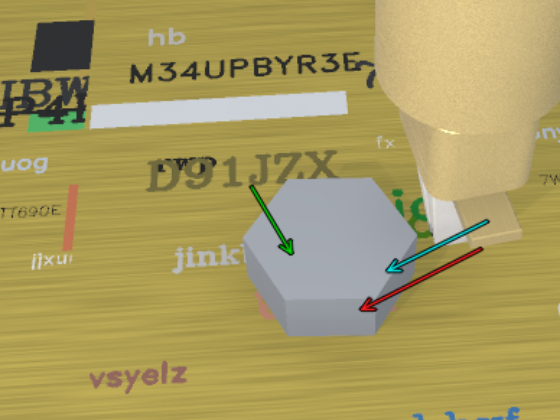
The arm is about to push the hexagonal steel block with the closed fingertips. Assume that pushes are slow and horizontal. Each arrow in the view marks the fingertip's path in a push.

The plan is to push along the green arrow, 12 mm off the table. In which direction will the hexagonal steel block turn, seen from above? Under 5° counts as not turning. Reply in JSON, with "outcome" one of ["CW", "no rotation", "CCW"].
{"outcome": "CCW"}
